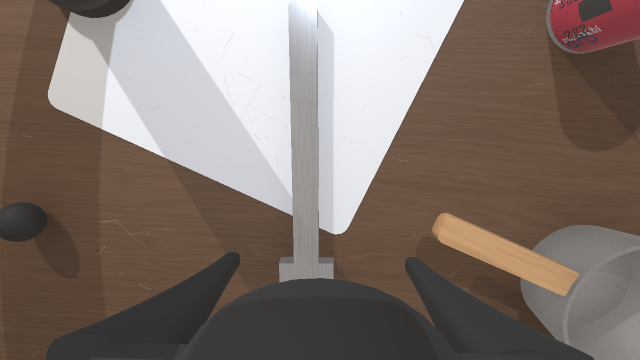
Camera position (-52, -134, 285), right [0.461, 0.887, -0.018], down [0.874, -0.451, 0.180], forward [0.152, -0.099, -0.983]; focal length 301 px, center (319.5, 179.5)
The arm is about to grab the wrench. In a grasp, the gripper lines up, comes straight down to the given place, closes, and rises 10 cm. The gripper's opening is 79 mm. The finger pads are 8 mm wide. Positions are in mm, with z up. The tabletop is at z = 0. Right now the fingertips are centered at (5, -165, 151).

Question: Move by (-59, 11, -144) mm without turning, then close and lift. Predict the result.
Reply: It swings in the fingers, since they grip too far from its center of mass.
